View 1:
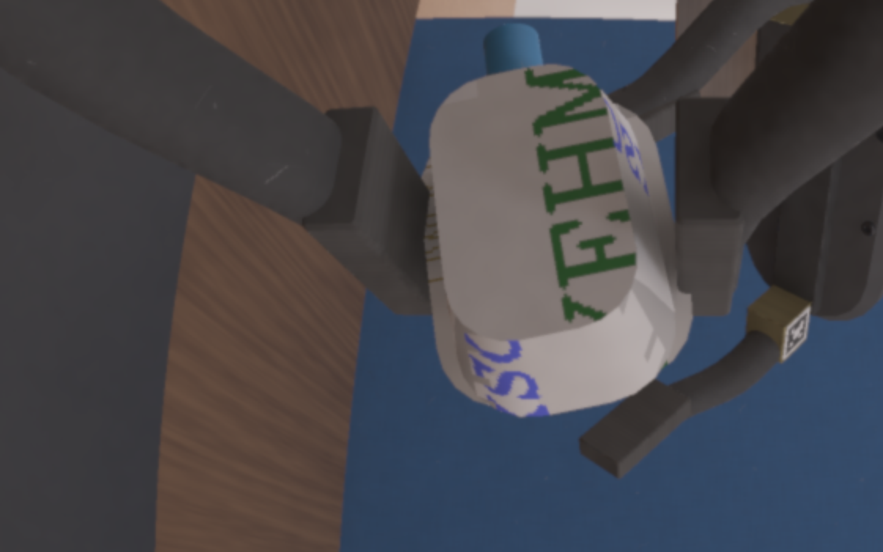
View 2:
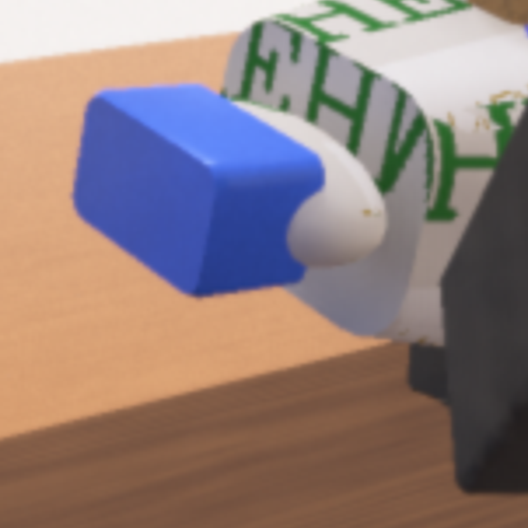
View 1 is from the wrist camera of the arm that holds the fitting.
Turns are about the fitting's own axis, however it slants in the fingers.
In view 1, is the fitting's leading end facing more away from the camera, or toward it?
away
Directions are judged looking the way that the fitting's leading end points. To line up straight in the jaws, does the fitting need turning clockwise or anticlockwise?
clockwise
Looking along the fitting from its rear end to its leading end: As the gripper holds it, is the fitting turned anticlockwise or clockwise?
anticlockwise
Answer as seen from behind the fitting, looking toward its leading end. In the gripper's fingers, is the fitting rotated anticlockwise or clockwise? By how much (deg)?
12.3 deg anticlockwise
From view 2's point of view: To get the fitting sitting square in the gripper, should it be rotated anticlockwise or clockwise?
anticlockwise
